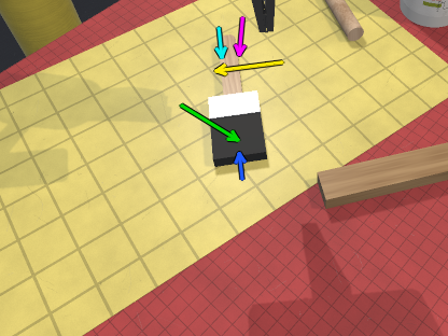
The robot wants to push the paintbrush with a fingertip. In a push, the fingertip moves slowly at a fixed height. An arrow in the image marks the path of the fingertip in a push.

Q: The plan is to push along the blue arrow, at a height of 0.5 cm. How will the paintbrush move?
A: It slides along with almost no turn.
